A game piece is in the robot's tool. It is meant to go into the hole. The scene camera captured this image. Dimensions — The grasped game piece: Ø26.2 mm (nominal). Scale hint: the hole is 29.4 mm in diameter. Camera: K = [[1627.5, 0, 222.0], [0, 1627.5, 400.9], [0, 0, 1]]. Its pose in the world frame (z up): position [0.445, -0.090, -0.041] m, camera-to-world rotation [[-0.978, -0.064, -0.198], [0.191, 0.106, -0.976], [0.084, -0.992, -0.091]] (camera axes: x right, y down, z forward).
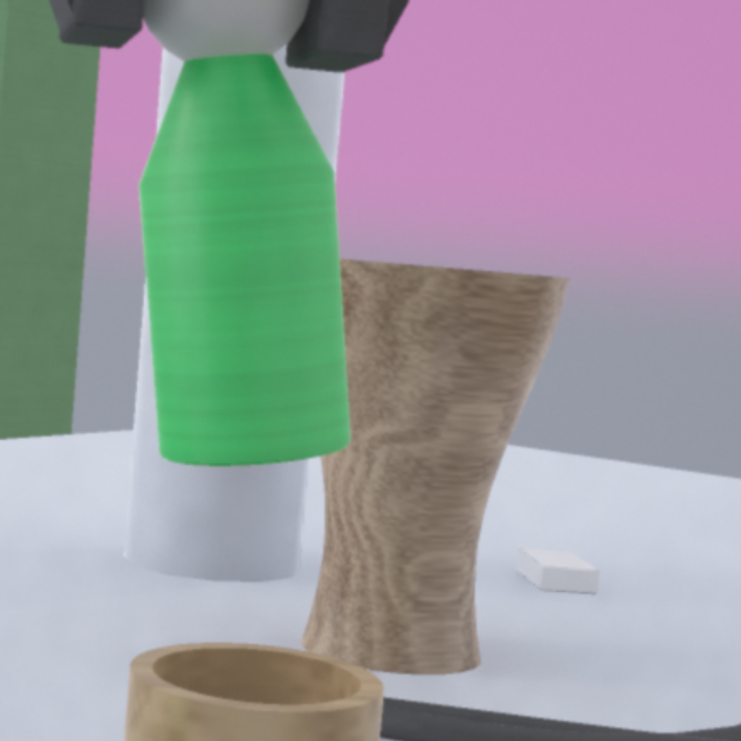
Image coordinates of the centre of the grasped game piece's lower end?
x=255, y=449
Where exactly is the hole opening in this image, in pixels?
x=256, y=674
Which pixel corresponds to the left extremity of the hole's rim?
x=152, y=665
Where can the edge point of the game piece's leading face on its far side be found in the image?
x=256, y=435
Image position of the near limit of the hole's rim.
x=254, y=703
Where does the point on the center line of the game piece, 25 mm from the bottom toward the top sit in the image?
x=242, y=266
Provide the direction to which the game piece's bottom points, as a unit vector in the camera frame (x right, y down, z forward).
[0.07, 0.99, 0.13]
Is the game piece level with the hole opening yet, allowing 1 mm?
No
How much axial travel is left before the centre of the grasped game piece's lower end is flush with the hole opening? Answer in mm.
32.0 mm
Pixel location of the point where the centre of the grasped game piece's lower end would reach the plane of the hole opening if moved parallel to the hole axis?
x=235, y=678
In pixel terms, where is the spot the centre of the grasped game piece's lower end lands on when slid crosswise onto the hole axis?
x=276, y=448
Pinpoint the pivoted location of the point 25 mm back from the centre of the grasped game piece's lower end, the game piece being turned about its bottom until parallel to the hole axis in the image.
x=271, y=266
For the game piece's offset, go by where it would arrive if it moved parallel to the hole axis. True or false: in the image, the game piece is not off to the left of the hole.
False
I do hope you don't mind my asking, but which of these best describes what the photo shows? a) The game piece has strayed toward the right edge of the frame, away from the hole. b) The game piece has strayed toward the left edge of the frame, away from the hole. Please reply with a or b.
b
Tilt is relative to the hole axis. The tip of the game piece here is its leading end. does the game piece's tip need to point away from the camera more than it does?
no
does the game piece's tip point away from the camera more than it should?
yes
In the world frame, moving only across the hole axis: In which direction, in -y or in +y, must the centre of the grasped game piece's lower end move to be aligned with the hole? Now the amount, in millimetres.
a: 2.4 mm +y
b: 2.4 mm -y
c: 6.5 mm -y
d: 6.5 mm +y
b
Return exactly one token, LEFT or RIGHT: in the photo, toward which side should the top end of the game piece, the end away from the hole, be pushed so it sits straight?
RIGHT
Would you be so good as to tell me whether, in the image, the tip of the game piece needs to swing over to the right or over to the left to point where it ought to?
It needs to swing 8.7° over to the left.
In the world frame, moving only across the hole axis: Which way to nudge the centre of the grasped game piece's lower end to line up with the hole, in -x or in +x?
-x
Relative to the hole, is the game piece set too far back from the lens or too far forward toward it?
Too far forward toward the lens, 3.2 mm.
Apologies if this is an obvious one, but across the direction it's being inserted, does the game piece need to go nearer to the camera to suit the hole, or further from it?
further
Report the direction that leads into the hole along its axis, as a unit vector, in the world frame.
[0.00, 0.00, -1.00]
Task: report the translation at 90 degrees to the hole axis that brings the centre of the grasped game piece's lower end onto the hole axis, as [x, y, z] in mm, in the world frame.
[-3.5, -2.4, 0.0]
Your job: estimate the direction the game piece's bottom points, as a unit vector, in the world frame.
[-0.16, -0.01, -0.99]
